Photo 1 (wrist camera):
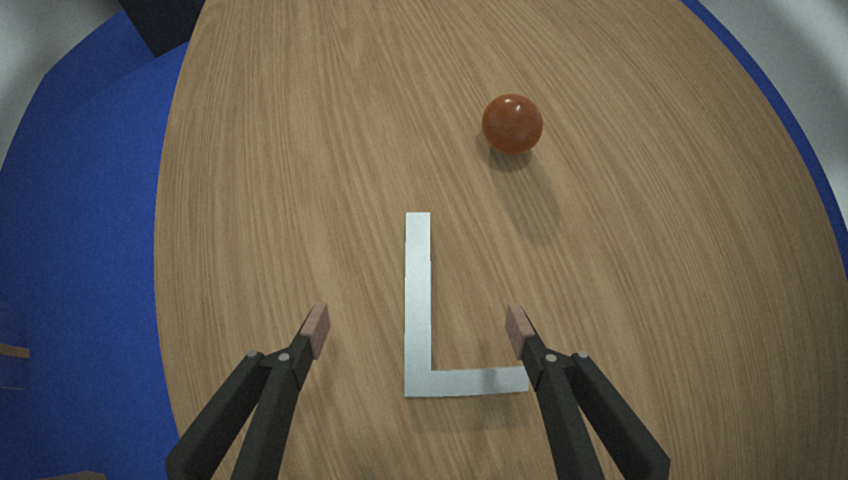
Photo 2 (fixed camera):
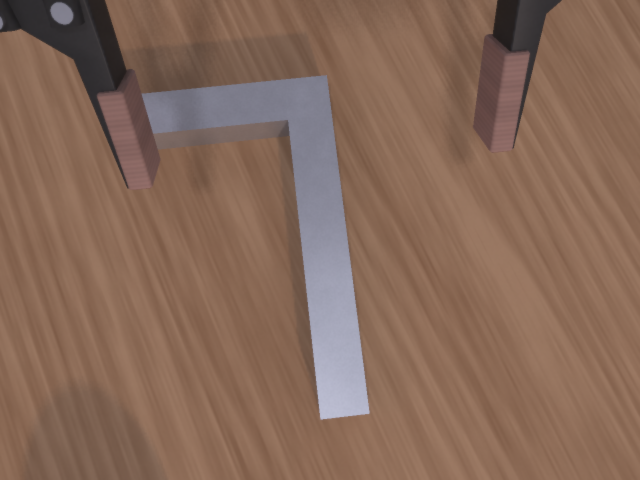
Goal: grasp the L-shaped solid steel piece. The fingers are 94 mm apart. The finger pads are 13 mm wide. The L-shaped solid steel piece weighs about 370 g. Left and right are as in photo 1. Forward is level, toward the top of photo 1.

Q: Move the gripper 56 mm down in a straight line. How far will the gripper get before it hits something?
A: About 52 mm
